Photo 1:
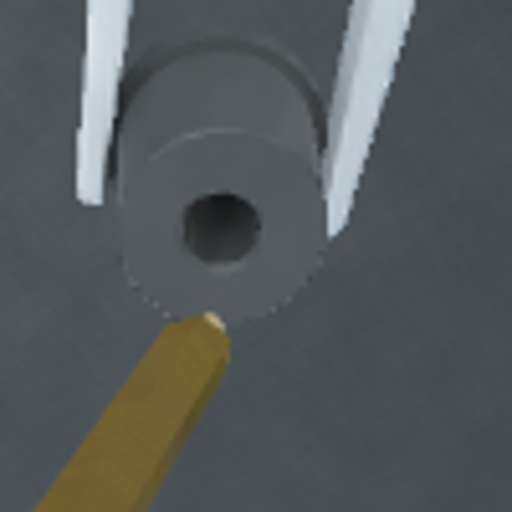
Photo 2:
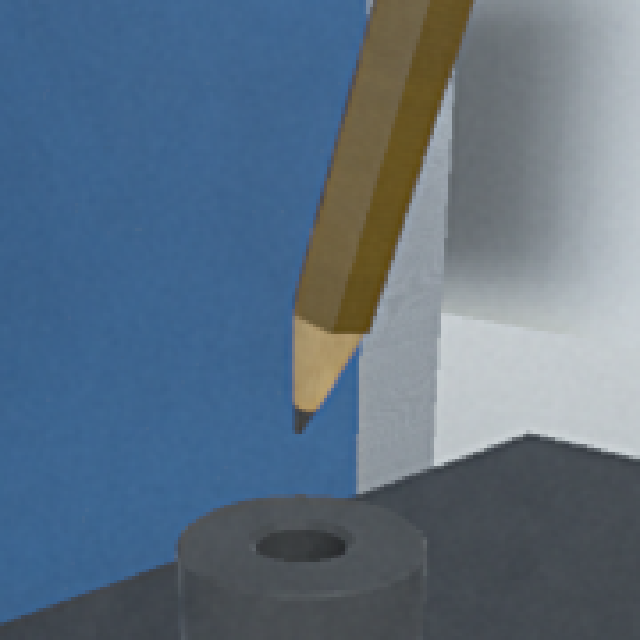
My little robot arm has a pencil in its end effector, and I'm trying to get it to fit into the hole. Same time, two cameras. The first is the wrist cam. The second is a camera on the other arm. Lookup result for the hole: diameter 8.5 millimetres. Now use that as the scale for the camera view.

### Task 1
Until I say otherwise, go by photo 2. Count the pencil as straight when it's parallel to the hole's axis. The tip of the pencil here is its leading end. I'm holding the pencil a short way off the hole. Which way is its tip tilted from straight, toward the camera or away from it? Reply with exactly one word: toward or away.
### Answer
away

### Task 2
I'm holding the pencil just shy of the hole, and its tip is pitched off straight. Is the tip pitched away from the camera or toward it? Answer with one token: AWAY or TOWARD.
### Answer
AWAY

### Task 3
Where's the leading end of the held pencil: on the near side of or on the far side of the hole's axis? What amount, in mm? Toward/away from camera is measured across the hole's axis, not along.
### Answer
6.1 mm to the far side

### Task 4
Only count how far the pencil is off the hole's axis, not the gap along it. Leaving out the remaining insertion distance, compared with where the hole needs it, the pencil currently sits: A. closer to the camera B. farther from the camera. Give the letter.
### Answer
B

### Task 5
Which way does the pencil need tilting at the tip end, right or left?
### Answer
Right

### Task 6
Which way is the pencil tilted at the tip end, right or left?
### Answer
Left
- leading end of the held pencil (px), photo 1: [216, 317]
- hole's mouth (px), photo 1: [221, 232]
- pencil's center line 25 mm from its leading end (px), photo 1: [166, 394]
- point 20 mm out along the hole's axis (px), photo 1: [227, 319]
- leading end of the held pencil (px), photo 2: [297, 432]
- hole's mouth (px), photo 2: [301, 540]
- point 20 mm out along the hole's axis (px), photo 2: [303, 319]
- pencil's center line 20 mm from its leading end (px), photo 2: [359, 218]
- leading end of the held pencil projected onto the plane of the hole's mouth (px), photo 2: [297, 514]
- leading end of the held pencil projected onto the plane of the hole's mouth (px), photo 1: [214, 282]

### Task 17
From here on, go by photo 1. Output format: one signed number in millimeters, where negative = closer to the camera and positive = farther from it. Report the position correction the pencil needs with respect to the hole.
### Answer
-6.0

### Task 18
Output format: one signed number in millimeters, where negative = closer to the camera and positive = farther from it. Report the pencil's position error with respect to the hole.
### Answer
6.0
